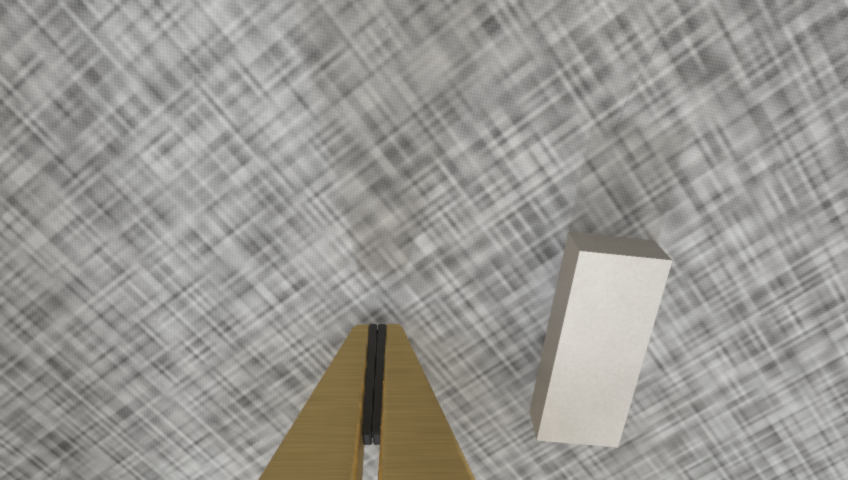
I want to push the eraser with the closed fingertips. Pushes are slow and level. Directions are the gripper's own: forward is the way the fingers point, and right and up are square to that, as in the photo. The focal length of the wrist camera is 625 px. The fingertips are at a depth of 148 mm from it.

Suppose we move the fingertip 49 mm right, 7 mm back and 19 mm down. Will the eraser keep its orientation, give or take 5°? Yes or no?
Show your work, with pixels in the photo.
The push goes from [378, 329] to [577, 397].
In the photo, it goes mostly right.
The center of mass is at [594, 343].
The push's line passes below the center of mass.
Pushing right, below the center of mass, turns it counterclockwise.
Answer: No
